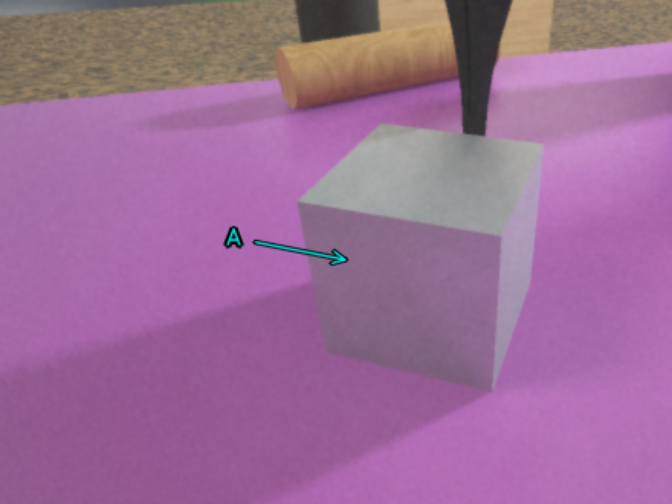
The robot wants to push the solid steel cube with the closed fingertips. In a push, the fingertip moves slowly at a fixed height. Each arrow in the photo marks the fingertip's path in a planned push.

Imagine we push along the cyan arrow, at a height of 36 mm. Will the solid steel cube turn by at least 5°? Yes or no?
Yes
